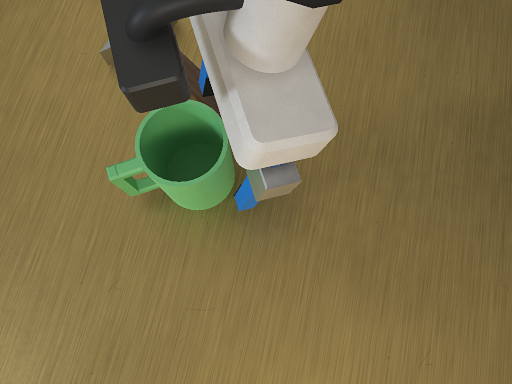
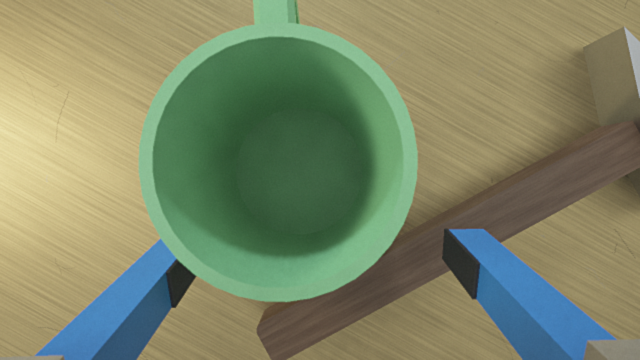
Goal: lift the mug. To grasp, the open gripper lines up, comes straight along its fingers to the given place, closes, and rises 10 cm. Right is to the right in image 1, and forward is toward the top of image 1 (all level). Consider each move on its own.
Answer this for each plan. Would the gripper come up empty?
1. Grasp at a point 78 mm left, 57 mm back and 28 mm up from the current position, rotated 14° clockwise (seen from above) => No.
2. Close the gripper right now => Yes.
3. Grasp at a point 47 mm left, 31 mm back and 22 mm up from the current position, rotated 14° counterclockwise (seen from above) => No.
